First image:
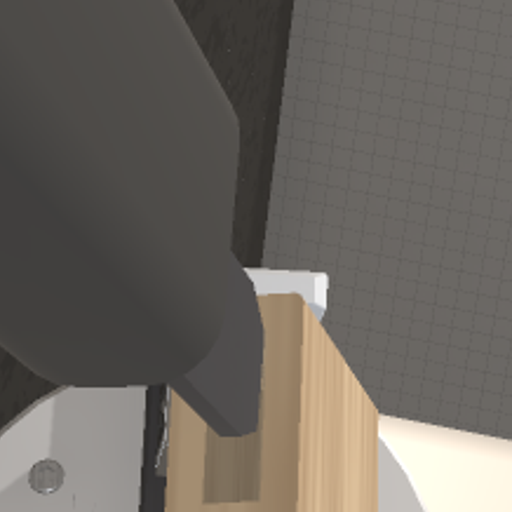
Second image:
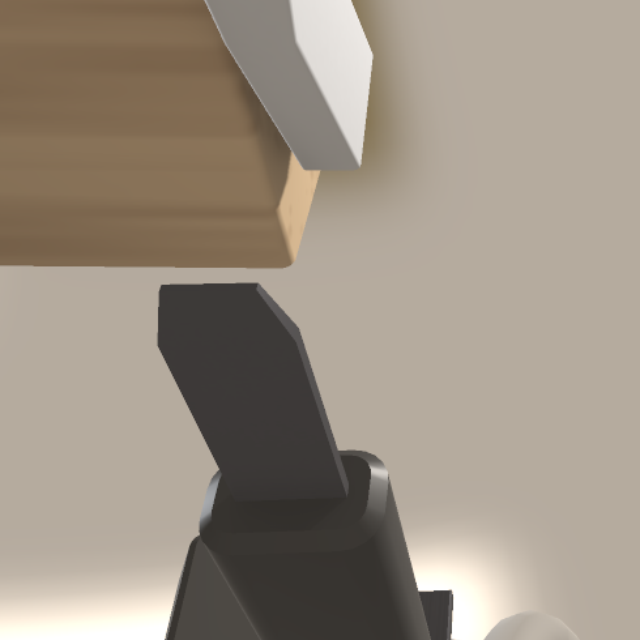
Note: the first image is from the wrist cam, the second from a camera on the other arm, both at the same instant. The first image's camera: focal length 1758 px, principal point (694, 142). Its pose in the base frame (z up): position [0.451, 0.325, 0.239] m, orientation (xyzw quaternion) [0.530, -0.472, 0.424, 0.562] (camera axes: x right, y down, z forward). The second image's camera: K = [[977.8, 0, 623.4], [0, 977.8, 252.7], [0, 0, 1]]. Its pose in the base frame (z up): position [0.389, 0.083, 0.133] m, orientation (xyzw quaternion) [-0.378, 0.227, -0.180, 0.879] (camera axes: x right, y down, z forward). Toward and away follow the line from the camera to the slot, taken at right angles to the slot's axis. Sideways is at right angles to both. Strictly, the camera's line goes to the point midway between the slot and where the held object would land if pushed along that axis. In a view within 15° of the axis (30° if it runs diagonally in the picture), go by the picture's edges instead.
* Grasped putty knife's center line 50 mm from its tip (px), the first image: (100, 191)
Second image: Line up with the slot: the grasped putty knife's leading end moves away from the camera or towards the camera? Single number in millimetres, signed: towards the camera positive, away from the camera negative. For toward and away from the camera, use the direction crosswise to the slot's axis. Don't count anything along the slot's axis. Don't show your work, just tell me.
6
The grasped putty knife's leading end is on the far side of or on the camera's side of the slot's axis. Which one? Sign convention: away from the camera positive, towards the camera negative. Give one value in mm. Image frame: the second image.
6
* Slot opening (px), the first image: (235, 414)
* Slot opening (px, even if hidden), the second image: (153, 208)
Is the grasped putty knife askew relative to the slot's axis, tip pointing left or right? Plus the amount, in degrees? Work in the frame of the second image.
0 degrees
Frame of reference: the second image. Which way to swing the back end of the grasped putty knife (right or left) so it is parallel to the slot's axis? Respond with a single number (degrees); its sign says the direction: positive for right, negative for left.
0
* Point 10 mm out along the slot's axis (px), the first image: (211, 389)
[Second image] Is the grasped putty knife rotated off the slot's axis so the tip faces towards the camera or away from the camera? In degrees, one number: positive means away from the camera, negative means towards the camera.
-1
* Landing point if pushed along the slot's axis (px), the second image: (159, 162)
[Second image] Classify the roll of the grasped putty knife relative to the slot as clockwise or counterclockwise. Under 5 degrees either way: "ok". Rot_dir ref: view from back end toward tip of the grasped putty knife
ok
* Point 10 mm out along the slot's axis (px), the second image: (186, 287)
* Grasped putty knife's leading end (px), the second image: (208, 287)
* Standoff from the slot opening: 17 mm
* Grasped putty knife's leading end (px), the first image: (256, 381)
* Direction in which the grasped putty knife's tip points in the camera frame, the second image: [0.04, -0.68, -0.73]
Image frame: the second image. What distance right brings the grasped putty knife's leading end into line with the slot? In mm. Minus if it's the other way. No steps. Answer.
-2
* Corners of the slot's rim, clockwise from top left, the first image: (211, 331), (267, 328), (260, 500), (202, 504)
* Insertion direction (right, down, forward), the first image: [-0.01, 0.38, 0.92]
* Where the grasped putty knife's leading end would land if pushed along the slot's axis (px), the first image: (291, 423)
